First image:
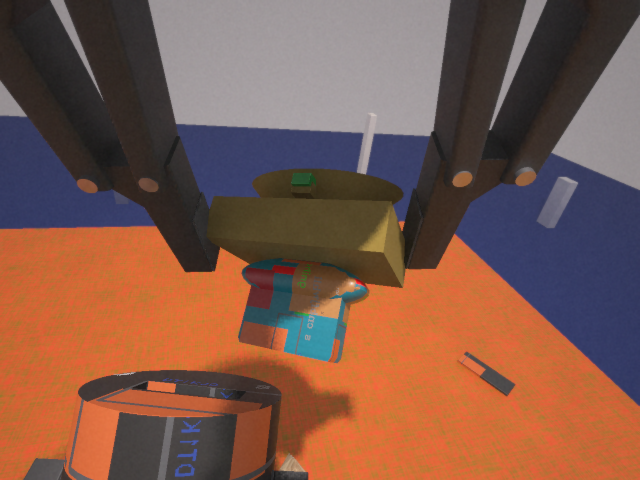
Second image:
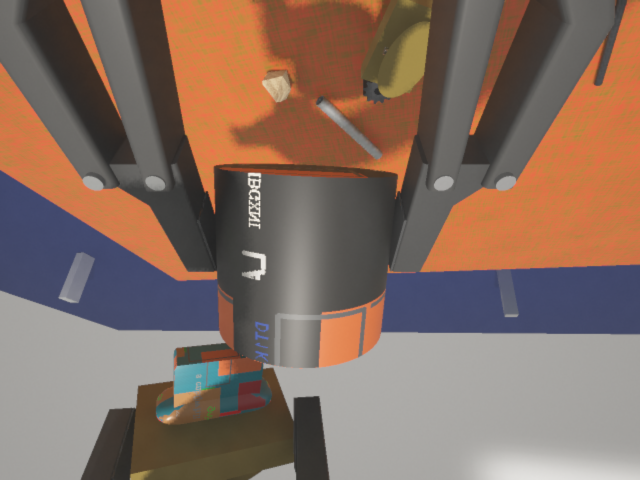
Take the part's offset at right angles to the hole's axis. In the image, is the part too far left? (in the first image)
No
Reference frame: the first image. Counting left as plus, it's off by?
-27.6 mm
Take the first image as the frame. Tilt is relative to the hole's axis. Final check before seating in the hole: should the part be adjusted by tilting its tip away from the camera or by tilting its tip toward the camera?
It should be adjusted by tilting its tip 5° away from the camera.
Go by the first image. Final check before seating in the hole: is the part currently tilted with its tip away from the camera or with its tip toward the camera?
It is tilted with its tip 5° toward the camera.
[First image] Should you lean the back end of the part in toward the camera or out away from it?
toward
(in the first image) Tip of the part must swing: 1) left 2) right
2
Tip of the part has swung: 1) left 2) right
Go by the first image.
1
